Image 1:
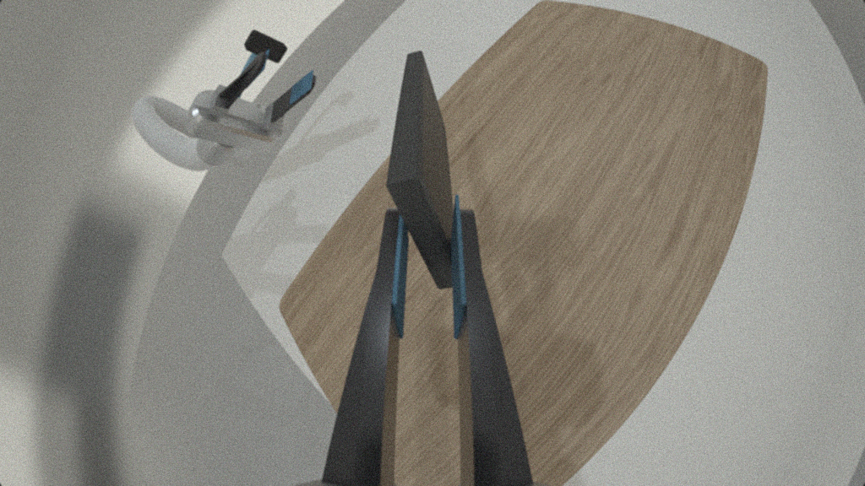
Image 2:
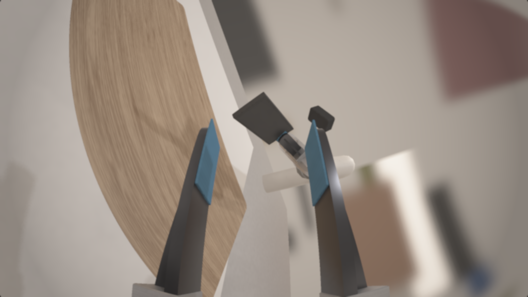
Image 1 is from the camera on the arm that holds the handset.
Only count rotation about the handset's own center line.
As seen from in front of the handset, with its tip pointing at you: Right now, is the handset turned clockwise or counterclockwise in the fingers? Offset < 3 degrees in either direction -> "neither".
Clockwise
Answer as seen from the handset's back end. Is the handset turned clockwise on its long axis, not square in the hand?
No
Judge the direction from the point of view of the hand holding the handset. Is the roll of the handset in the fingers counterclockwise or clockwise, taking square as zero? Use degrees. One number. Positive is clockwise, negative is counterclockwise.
-16
